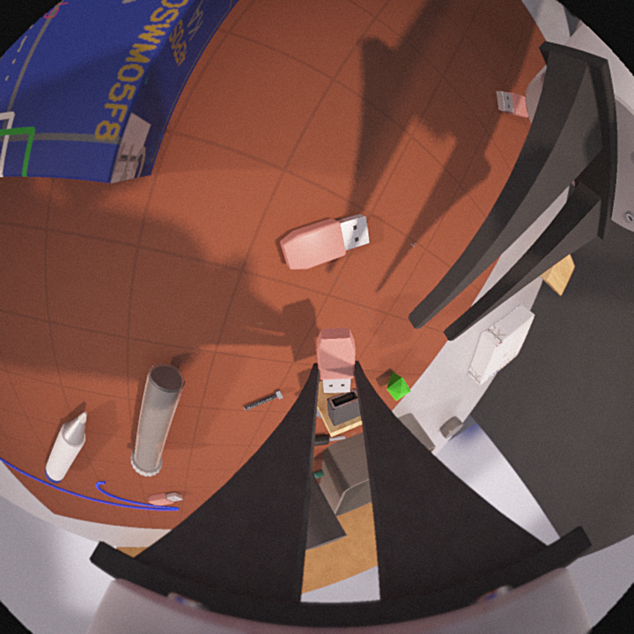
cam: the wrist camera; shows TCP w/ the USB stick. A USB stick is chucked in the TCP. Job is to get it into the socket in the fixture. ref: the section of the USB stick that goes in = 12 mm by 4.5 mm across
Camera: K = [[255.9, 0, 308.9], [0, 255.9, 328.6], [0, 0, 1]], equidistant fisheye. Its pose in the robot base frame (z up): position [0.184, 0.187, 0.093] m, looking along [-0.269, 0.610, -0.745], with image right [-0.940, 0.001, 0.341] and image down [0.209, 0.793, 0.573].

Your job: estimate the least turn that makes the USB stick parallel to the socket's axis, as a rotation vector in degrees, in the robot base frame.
[1, 0, 0]
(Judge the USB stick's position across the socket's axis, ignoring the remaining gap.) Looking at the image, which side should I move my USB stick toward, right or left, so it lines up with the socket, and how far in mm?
Right, 4 mm
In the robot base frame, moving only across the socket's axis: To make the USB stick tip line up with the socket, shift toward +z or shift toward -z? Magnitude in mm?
+z, 1 mm
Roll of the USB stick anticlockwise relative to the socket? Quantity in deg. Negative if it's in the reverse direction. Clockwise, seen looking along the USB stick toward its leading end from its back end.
-22
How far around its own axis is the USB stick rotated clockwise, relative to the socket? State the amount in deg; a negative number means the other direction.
22
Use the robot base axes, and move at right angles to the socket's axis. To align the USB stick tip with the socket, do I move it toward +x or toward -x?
-x
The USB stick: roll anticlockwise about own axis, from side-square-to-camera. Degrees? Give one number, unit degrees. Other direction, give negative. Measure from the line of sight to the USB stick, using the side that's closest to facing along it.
1
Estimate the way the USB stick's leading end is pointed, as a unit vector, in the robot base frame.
[-0.10, 0.99, -0.02]
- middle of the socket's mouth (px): (344, 398)
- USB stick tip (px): (336, 388)
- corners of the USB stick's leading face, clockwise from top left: (323, 385), (349, 384), (349, 392), (323, 393)
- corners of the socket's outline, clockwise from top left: (330, 399), (353, 390), (358, 398), (334, 407)
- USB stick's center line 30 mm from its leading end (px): (335, 342)
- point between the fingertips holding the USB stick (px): (336, 366)
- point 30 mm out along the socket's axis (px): (344, 357)
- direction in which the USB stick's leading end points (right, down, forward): [0.09, 0.75, 0.65]
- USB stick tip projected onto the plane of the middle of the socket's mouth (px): (337, 399)
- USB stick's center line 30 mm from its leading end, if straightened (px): (334, 341)
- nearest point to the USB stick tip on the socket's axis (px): (344, 388)
